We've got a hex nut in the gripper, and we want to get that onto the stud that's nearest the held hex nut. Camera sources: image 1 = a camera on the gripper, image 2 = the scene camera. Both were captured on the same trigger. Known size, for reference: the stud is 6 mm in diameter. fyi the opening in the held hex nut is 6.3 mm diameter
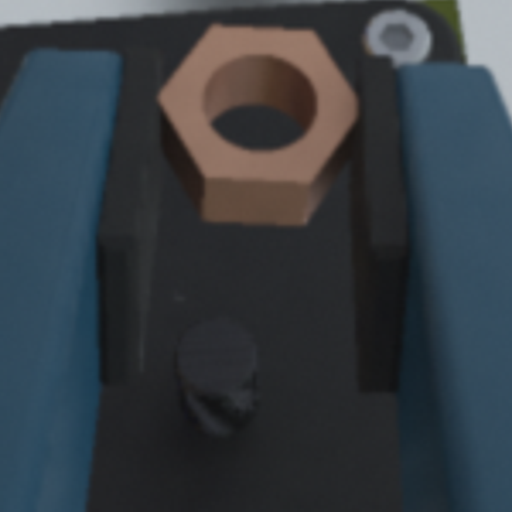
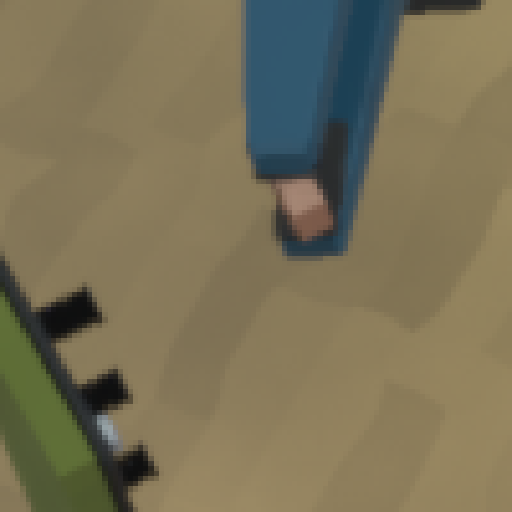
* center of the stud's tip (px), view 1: (215, 354)
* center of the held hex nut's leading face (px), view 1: (254, 150)
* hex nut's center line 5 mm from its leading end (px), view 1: (260, 103)
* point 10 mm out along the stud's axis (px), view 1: (211, 299)
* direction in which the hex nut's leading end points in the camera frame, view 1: [-0.07, 0.48, 0.87]
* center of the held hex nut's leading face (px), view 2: (282, 205)
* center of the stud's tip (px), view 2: (95, 303)
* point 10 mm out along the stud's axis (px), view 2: (161, 270)
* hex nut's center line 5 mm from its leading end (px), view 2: (315, 189)
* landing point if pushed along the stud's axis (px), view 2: (94, 298)
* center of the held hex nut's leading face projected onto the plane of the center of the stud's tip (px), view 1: (257, 334)

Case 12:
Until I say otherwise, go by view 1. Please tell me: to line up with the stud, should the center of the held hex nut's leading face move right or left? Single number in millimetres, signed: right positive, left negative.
-3.0

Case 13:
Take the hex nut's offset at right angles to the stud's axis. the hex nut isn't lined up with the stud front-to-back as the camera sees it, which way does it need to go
forward, toward the camera

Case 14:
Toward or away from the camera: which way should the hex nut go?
Toward the camera

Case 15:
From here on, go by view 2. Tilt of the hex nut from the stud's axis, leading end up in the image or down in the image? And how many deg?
0 deg
